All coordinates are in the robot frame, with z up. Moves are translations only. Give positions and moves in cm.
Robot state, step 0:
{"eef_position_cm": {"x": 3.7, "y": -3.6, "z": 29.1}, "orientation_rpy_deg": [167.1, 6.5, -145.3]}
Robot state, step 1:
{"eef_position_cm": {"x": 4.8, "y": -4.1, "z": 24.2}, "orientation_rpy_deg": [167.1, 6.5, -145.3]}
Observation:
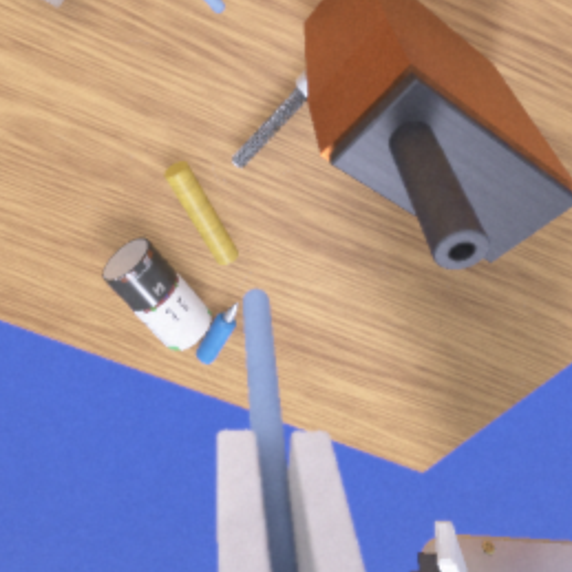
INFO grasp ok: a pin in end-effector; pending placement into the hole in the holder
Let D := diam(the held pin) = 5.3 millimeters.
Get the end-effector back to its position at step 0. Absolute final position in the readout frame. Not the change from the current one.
{"x": 3.7, "y": -3.6, "z": 29.1}
